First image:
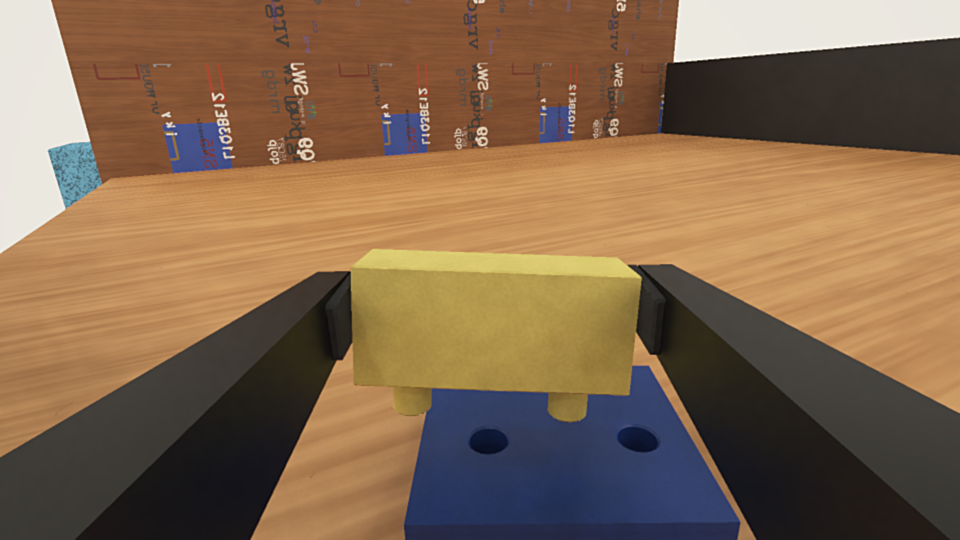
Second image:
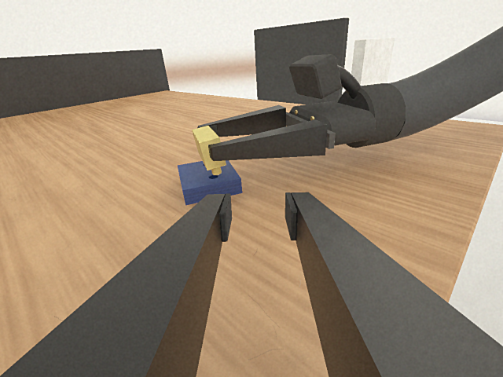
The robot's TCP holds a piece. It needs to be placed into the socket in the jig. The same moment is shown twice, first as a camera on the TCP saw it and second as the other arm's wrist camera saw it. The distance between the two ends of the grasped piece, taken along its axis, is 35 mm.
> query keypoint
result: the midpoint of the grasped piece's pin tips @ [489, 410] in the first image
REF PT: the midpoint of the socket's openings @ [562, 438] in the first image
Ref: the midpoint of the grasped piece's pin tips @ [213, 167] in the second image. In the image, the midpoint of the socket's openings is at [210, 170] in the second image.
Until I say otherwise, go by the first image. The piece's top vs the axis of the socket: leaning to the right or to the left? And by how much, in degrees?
3 deg right
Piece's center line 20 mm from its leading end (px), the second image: [208, 148]
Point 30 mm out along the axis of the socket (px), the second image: [206, 143]
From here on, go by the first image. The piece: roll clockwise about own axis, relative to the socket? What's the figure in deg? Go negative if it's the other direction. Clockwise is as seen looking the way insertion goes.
0
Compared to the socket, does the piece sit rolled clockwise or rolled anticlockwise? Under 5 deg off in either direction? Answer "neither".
neither
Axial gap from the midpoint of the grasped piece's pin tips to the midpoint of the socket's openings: 9.6 mm
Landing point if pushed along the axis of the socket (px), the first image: [490, 444]
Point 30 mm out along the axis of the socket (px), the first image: [566, 325]
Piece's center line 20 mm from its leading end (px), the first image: [492, 328]
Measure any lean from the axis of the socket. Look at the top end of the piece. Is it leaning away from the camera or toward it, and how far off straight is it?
Away from the camera, 7 degrees
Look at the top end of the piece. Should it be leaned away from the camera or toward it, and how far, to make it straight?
Toward the camera, 7 degrees
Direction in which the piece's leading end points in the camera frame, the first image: [-0.03, 0.98, 0.21]
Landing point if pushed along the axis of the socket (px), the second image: [215, 176]
